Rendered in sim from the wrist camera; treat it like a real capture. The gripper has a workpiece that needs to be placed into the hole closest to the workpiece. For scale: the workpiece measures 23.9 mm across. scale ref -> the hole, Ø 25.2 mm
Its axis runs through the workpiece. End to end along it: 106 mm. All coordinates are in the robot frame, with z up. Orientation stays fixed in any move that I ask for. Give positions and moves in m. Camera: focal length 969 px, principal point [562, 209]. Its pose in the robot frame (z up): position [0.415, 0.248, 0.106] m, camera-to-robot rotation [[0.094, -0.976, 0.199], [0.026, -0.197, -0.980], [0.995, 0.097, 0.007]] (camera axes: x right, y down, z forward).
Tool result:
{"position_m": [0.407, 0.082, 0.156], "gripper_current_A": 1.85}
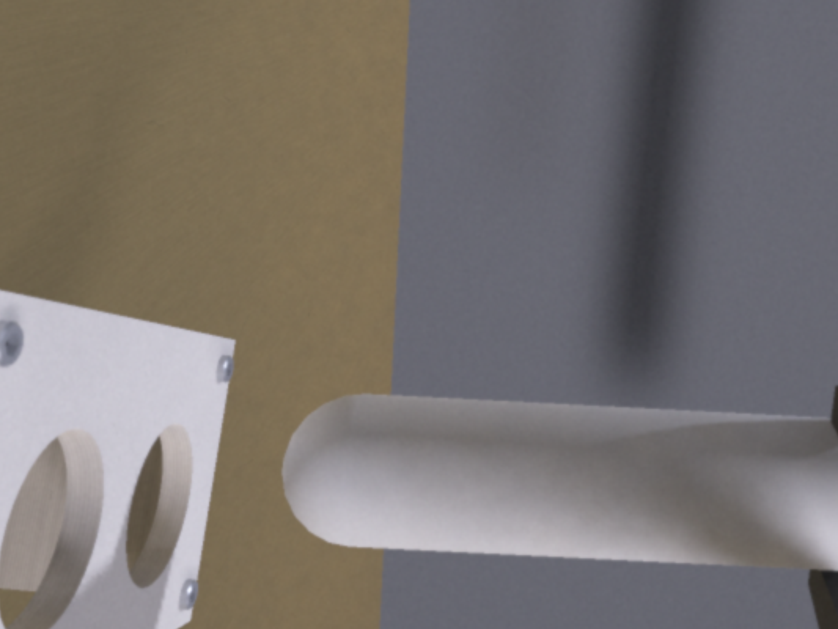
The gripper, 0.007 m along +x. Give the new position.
[0.414, 0.082, 0.156]
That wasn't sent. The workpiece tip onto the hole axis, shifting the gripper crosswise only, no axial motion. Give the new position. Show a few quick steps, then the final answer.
Now at [0.407, 0.082, 0.156]
Move by [-0.008, 0.001, 0.000]
x: 0.407 - 0.008 = 0.399
y: 0.082 + 0.001 = 0.083
z: 0.156 + 0.000 = 0.156
Final answer: [0.399, 0.083, 0.156]
